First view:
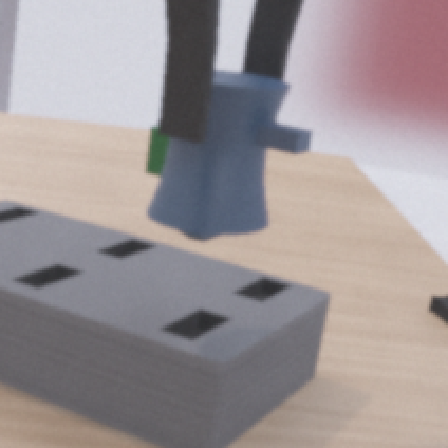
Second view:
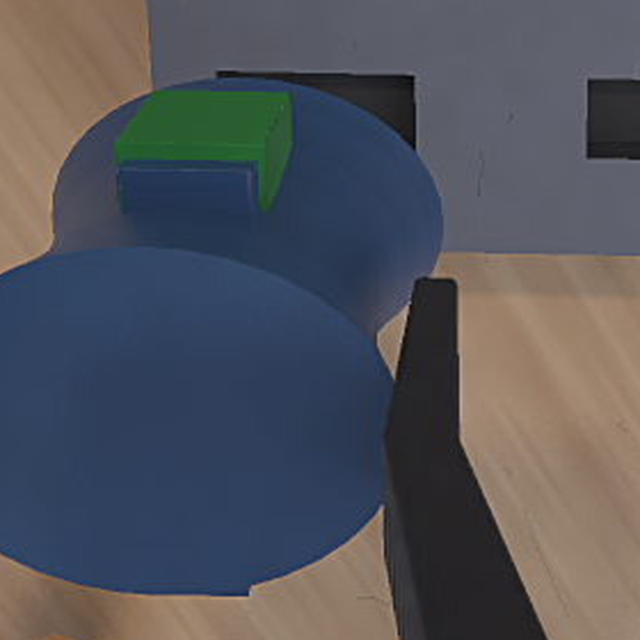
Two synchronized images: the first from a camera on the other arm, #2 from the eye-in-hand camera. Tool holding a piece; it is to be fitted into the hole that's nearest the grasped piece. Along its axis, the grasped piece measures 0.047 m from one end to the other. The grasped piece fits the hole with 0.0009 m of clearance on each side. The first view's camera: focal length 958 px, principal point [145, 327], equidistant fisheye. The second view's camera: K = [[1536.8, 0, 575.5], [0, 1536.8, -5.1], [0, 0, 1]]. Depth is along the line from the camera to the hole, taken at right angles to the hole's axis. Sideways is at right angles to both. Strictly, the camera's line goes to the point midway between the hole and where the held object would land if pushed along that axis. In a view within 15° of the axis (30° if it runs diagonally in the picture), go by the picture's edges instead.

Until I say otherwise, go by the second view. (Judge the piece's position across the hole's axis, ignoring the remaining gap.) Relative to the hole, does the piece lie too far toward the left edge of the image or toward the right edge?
It lies too far toward the left edge.
